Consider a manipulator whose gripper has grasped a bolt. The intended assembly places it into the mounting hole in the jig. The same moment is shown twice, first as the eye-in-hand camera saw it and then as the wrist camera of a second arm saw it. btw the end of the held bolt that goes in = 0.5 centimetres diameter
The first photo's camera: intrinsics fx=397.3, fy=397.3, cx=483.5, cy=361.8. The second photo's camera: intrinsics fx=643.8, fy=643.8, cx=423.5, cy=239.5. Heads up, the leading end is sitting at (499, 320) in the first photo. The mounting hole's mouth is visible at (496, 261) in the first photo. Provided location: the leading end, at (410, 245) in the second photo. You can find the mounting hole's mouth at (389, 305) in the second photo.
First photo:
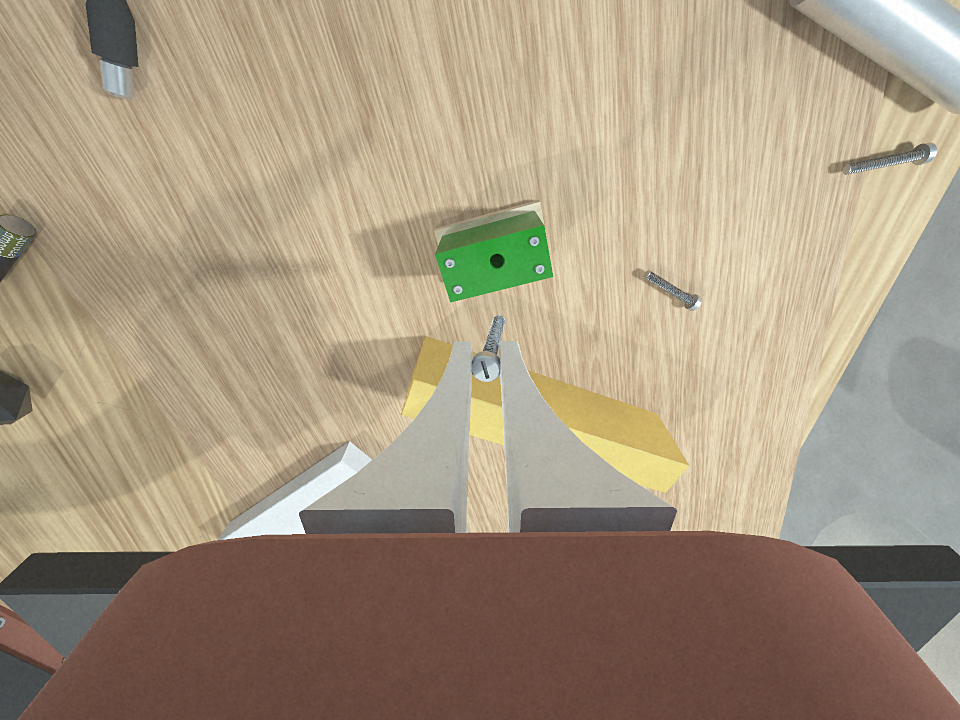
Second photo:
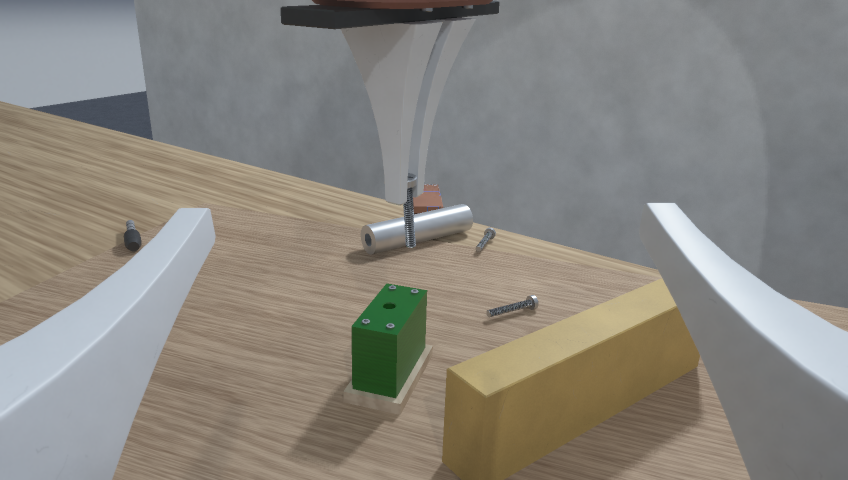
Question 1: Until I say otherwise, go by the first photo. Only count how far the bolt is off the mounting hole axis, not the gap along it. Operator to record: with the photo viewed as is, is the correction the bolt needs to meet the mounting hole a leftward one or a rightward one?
Rightward
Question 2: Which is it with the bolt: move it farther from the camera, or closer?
Move it closer to the camera, 12 mm.
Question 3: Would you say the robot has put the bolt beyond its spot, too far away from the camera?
Yes
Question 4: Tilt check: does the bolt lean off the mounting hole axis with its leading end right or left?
Right
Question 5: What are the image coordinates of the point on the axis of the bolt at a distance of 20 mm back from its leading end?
(492, 344)
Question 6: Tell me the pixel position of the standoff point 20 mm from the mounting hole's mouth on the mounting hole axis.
(498, 275)
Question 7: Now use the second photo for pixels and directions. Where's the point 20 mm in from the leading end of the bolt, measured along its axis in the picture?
(408, 209)
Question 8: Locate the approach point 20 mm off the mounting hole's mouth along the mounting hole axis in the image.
(389, 270)
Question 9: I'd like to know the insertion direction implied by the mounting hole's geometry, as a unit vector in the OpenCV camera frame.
[-0.03, 0.92, 0.39]
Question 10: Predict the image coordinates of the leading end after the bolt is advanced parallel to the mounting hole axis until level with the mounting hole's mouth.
(409, 312)
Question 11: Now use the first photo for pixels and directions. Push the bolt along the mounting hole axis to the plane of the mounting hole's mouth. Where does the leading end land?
(496, 288)
